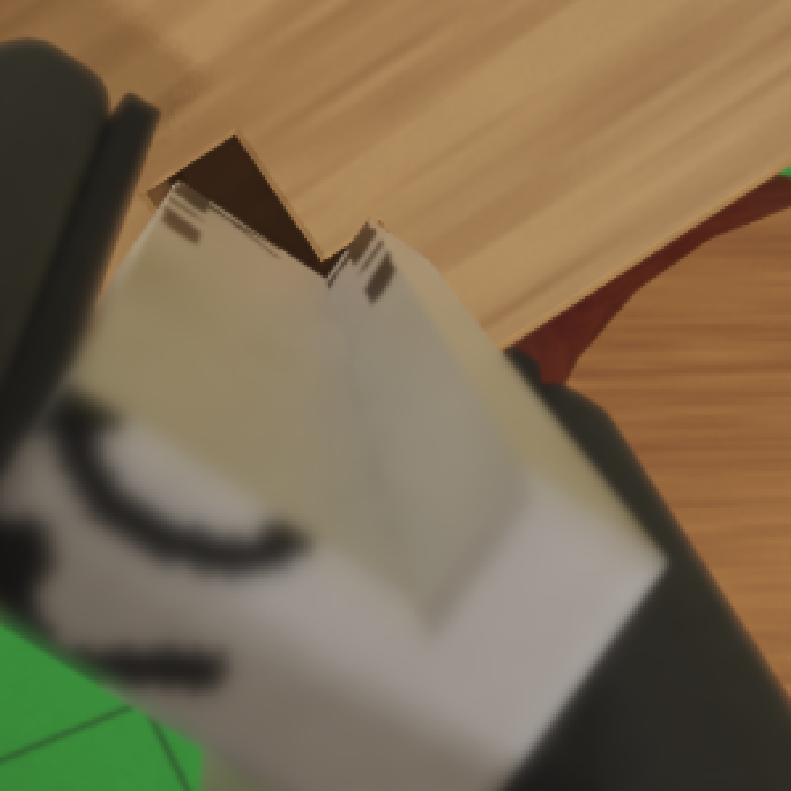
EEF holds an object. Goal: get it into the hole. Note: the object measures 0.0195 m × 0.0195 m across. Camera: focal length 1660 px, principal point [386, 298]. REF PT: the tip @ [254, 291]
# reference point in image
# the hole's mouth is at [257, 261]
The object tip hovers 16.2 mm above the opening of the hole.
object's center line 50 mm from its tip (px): [255, 448]
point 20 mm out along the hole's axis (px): [268, 327]
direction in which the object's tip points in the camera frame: [-0.08, -0.16, 0.98]
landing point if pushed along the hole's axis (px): [247, 241]
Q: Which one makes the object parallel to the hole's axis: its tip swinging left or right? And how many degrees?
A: left, 2 deg
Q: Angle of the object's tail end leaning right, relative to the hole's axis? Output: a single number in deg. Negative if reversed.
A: -2
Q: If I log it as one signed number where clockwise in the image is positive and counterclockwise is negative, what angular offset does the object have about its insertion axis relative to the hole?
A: -22°
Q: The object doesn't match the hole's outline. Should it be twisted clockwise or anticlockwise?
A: clockwise
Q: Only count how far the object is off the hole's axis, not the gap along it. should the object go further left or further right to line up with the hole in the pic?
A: further right
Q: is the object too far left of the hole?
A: yes
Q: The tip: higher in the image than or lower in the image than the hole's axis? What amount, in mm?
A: higher, 1.8 mm
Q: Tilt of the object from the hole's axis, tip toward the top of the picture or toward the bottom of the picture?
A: down
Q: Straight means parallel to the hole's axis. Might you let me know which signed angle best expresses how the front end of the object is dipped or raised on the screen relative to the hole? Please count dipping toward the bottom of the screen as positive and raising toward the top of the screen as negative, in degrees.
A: +7°
